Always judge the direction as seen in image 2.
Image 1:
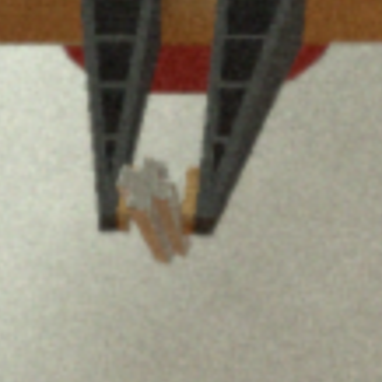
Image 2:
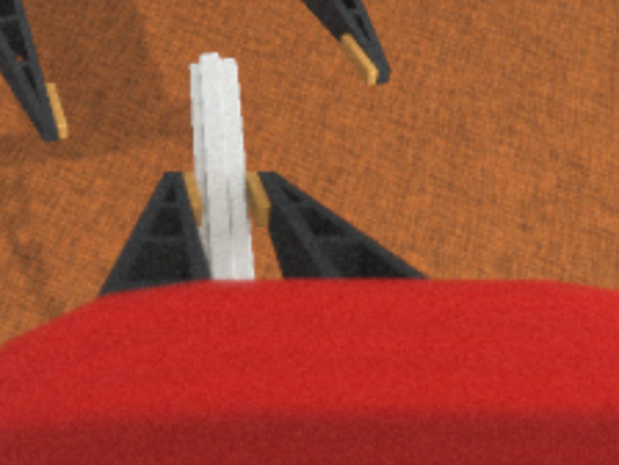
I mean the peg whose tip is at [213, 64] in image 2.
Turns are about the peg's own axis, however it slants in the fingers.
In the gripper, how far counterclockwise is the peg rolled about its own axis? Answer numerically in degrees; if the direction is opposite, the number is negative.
17

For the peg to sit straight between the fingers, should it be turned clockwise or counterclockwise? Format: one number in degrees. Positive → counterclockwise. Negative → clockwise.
-17

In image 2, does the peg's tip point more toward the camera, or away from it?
Away
